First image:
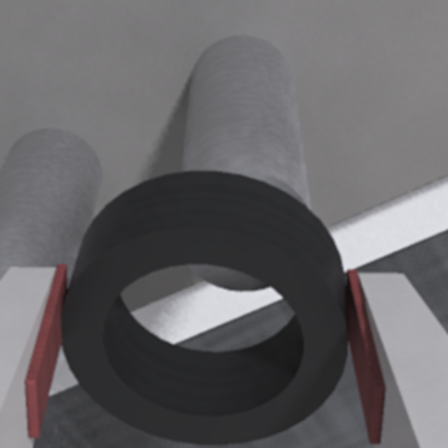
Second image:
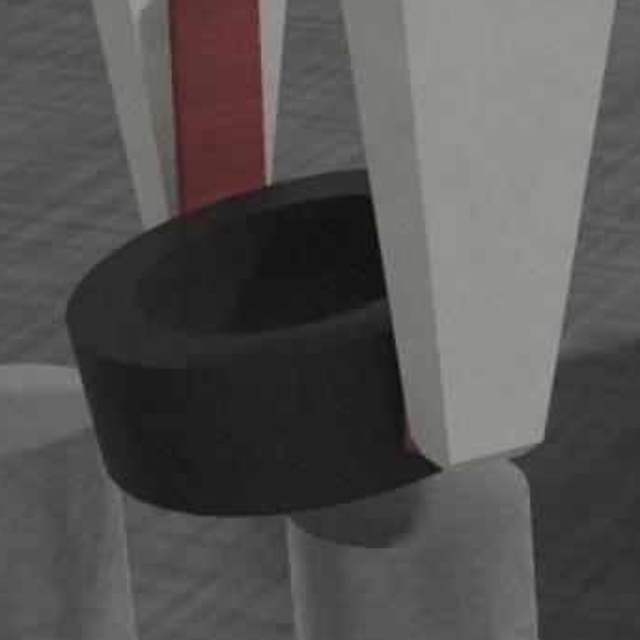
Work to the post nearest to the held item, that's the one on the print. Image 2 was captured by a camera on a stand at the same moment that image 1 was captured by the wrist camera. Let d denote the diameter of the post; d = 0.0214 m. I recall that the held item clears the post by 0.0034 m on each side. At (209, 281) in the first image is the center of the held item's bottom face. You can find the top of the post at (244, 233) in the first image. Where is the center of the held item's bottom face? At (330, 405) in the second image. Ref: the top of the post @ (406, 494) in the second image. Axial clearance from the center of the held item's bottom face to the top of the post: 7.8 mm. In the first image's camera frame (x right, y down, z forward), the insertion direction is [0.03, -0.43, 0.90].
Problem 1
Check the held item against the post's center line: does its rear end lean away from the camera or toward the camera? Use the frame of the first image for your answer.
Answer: away
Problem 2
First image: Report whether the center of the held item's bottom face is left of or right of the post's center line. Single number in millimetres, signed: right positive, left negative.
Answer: -5.3
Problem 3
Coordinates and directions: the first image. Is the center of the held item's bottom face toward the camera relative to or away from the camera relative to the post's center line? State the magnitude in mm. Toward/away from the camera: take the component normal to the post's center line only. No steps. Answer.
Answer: away, 4.1 mm
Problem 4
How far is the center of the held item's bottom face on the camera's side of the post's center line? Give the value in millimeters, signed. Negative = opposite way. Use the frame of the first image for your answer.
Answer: -4.1
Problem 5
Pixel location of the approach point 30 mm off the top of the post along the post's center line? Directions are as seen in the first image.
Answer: (246, 344)
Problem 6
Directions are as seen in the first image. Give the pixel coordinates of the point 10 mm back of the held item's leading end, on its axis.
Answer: (204, 325)
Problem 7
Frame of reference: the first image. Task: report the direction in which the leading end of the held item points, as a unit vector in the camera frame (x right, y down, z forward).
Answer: [0.08, -0.54, 0.84]
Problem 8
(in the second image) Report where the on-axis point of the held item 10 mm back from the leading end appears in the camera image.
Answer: (305, 302)
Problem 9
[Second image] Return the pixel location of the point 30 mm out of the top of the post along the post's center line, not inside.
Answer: (382, 171)
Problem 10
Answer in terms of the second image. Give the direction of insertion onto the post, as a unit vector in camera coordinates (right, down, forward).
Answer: [0.05, 0.94, 0.34]
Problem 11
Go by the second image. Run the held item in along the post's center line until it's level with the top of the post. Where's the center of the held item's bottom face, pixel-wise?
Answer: (337, 486)
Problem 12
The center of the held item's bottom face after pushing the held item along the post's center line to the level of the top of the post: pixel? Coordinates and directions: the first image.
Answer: (210, 255)
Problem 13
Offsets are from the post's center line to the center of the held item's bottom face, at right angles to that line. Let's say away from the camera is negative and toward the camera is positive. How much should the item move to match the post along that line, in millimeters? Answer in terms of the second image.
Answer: +2.8 mm
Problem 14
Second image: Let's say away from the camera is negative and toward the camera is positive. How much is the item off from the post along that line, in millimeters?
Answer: -2.8 mm
